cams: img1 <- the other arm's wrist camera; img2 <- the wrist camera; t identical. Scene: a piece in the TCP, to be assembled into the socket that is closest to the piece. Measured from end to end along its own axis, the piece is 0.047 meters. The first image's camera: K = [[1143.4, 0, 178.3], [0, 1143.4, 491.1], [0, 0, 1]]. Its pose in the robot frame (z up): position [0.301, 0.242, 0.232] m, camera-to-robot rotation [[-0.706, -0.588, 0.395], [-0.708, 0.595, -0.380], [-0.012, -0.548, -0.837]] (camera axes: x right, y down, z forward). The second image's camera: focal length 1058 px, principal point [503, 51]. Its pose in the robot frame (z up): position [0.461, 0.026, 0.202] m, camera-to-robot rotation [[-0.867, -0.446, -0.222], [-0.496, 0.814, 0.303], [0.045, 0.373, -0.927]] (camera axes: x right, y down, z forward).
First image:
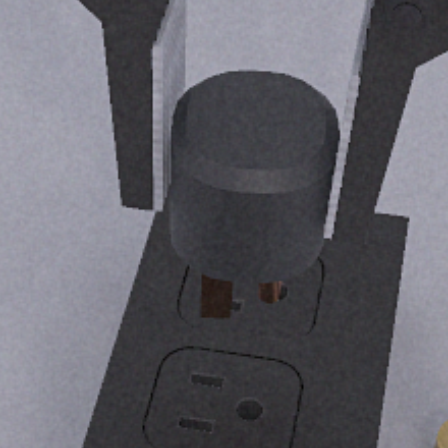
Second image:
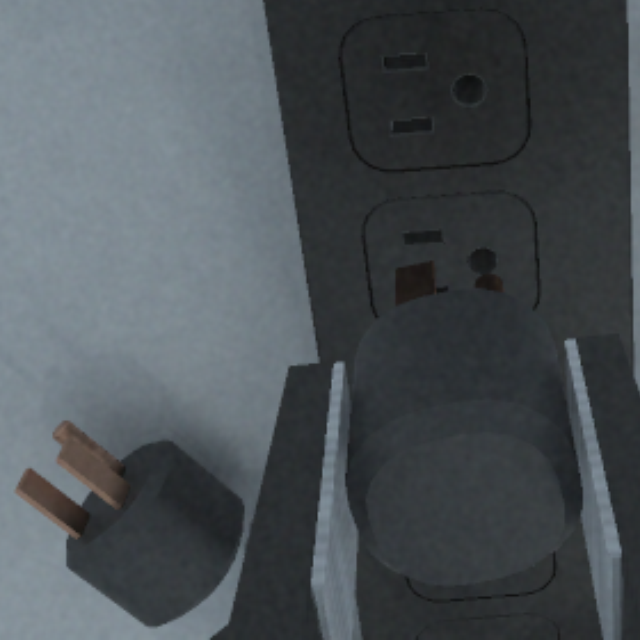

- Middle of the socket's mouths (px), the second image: [452, 264]
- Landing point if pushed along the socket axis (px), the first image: [237, 368]
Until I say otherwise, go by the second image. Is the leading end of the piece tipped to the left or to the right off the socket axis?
Left
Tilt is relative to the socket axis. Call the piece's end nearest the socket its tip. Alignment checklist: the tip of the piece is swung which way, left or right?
left
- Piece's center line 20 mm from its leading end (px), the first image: [246, 226]
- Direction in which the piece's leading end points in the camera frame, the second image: [-0.08, -0.40, 0.91]
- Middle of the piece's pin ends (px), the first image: [240, 294]
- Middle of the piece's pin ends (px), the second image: [454, 290]
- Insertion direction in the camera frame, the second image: [-0.05, -0.37, 0.93]
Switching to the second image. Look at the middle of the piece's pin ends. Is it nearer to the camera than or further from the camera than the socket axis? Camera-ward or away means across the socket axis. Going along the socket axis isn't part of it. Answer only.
Nearer
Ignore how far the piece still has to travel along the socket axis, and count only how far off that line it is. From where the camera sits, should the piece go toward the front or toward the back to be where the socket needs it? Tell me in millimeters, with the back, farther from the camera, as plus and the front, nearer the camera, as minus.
+10.9 mm
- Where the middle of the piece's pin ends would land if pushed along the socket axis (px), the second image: [453, 215]
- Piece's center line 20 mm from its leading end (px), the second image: [458, 371]
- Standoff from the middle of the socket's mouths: 24.5 mm
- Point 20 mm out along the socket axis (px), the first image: [225, 346]
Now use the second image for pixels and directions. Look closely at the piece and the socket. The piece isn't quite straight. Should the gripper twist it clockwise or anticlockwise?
clockwise
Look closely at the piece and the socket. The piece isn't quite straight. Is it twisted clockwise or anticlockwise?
anticlockwise
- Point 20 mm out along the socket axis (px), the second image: [452, 328]
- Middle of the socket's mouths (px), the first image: [223, 404]
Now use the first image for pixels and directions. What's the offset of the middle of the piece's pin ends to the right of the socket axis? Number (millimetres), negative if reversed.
2.7
